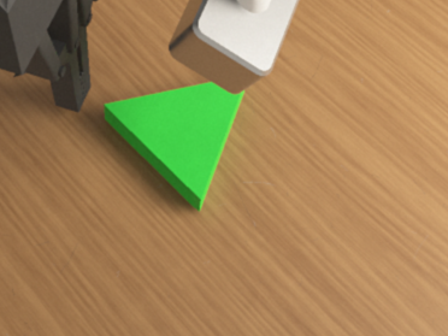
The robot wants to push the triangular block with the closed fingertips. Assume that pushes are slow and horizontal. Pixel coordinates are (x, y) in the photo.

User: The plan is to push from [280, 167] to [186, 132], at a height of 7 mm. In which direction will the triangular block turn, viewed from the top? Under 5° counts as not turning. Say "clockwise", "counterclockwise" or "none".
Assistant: none
